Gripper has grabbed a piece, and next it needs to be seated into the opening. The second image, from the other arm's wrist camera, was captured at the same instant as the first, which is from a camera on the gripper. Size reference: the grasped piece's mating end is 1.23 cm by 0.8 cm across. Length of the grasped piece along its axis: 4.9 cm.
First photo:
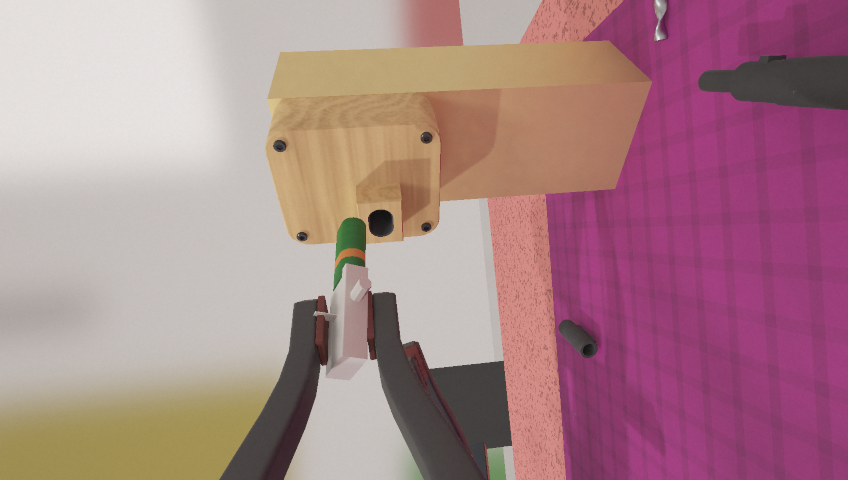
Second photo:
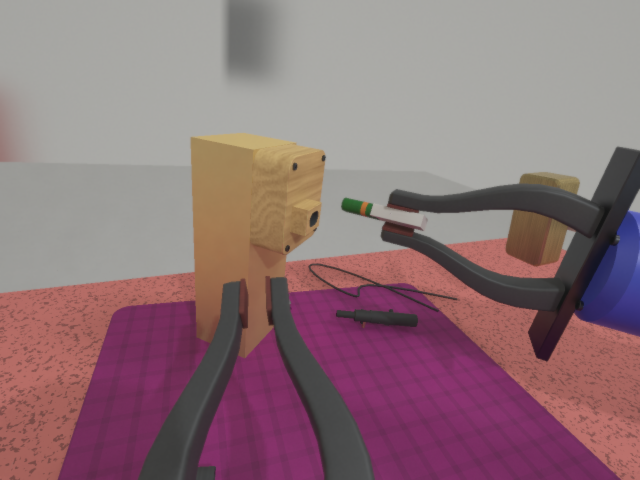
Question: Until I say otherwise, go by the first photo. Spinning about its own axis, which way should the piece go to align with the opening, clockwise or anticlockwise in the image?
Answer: It should go anticlockwise.
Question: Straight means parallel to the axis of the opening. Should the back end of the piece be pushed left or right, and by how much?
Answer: Right, 2°
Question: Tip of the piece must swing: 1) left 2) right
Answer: 1
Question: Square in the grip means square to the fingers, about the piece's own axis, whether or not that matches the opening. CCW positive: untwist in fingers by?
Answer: +25°
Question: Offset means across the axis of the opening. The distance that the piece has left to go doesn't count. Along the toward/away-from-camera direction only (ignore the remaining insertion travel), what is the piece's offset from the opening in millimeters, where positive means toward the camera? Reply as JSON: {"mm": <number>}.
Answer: {"mm": 11}
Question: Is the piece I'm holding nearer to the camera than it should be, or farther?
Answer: It's nearer than it should be.
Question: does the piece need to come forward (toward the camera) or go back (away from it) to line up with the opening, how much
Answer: back, 11 mm
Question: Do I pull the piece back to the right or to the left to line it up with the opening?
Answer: right
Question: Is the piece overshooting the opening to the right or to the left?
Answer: left
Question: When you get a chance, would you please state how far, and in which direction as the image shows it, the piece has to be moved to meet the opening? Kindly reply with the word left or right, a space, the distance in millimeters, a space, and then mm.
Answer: right 10 mm
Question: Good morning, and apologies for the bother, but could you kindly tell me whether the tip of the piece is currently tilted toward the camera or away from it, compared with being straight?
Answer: Toward
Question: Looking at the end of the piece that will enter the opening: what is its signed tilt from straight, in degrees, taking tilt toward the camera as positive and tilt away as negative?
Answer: 8°
